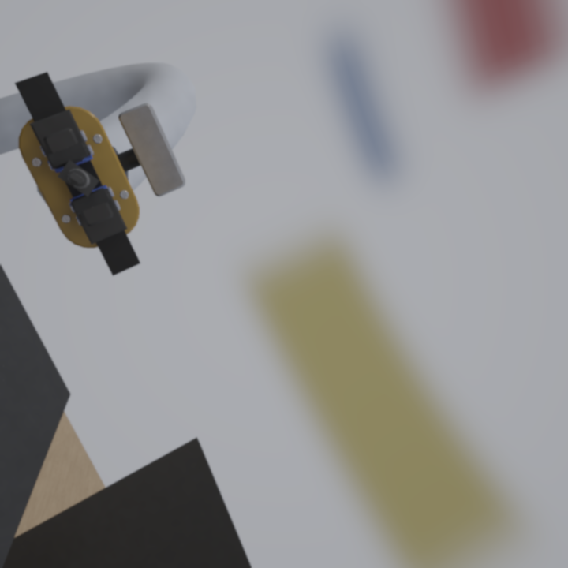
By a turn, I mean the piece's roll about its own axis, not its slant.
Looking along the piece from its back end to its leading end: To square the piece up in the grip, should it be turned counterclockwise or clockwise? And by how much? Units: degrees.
Counterclockwise, 31 degrees
